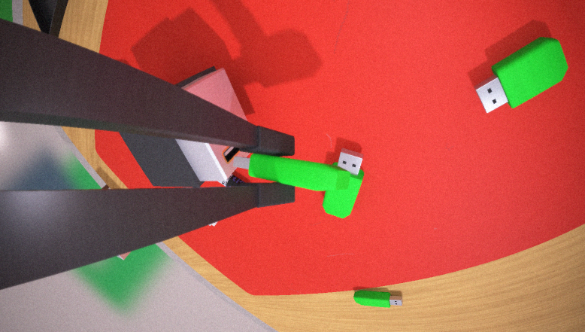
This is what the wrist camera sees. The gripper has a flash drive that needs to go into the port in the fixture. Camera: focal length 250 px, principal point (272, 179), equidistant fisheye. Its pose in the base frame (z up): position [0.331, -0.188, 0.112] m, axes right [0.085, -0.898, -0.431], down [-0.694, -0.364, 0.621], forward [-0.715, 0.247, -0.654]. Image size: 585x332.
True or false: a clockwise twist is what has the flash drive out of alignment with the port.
True
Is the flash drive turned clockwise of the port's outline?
Yes.
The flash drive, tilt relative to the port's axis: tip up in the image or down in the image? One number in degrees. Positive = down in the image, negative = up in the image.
-10
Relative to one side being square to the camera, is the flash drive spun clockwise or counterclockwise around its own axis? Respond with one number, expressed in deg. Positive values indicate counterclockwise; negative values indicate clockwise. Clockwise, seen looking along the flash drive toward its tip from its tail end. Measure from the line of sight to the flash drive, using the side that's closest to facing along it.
3
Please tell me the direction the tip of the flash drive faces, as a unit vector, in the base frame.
[-0.37, 0.92, -0.15]
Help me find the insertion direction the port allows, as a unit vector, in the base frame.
[-0.48, 0.88, 0.00]
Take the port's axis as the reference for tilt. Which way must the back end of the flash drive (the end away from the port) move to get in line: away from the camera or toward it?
Away from the camera
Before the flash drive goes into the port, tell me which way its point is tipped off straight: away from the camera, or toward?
Away
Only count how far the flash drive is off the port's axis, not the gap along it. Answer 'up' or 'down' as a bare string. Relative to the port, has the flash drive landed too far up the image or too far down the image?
down
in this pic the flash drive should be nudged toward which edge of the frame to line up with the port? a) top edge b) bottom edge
a
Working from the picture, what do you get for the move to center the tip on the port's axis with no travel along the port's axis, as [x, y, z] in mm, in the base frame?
[3.4, 1.9, -4.6]
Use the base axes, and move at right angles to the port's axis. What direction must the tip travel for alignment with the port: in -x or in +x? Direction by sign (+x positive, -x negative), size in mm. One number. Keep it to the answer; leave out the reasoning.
3.4
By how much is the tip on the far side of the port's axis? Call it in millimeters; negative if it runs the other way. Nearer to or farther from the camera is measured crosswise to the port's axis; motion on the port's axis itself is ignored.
-2.0
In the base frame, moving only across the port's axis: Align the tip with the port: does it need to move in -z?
Yes
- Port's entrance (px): (232, 150)
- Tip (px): (242, 161)
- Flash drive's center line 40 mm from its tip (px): (323, 176)
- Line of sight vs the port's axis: 47°
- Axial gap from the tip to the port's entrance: 7.4 mm
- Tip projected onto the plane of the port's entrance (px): (230, 162)
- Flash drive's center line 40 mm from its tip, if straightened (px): (326, 156)
